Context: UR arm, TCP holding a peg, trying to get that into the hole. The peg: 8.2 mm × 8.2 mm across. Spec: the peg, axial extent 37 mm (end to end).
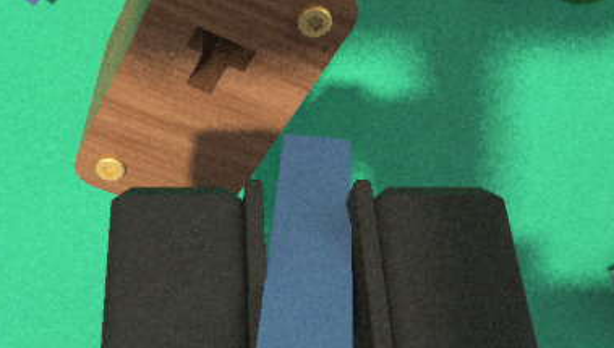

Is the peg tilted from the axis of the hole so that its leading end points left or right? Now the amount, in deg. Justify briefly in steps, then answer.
Leading end at (313, 163)
20 mm back along its center line: (307, 271)
If it were straight, that would be at (331, 282)
The difference has a component of 24.2 px left
At about 9.61 px/mm, that's 24.2 / 9.61 = 2.5 mm
Its rear end leans asin(2.5 / 20) = 7° that way, so its leading end points right
So: 7 degrees right
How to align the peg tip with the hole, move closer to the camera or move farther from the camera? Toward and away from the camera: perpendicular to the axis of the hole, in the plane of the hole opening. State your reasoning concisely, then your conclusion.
Leading end at (313, 163), hole at (212, 64)
Gap along the axis ≈ 18.0 mm
Pushed straight in, it lands at (302, 87)
Its miss has a component of 28.6 px farther from the camera
Scale that way ≈ 5.88 px/mm
Offset = 28.6 / 5.88 = 4.9 mm
So: closer
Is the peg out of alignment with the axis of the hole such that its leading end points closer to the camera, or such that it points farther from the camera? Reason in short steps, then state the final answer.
Leading end at (313, 163)
20 mm back along its center line: (307, 271)
If it were straight, that would be at (331, 282)
The difference has a component of 10.2 px closer to the camera
At about 6.46 px/mm, that's 10.2 / 6.46 = 1.6 mm
Its rear end leans asin(1.6 / 20) = 5° that way, so its leading end points farther from the camera
So: farther
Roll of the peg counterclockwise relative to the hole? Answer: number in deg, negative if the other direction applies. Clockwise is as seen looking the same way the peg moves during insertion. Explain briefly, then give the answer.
Across its leading end, its midline runs from (281, 160) to (346, 167)
Matched to the hole, that would run from (285, 149) to (341, 178)
So it's rolled about 26° counterclockwise
So: 26
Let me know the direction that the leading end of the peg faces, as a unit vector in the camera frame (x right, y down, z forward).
[0.16, -0.57, 0.81]
